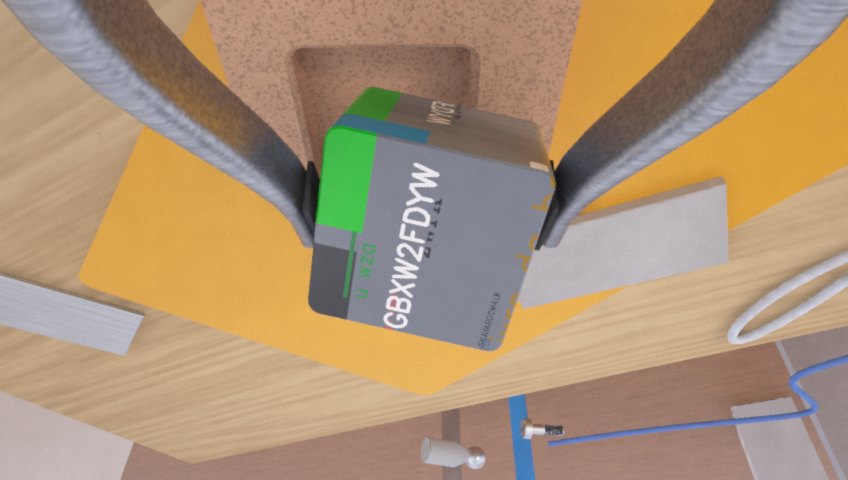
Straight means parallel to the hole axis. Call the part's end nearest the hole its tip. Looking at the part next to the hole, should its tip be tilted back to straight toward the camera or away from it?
Its tip should be tilted back toward the camera.
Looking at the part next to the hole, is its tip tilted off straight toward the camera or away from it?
Its tip is tilted off away from the camera.
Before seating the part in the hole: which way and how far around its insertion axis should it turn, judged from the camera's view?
counterclockwise 10.1°
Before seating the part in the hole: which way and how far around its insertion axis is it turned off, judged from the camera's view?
clockwise 10.1°
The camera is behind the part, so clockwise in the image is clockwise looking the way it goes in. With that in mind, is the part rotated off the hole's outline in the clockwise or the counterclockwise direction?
It's rotated off in the clockwise direction.
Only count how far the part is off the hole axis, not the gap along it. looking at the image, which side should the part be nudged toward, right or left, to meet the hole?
left
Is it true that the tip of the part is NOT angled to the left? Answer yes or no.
yes
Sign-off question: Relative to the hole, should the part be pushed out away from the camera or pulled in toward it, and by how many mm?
In toward the camera, 4.9 mm
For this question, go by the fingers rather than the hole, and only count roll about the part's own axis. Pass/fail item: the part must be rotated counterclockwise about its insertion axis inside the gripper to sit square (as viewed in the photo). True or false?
True
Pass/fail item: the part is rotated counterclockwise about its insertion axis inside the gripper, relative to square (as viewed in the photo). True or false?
False
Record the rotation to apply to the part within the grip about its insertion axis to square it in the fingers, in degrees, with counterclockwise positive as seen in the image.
+11.2°
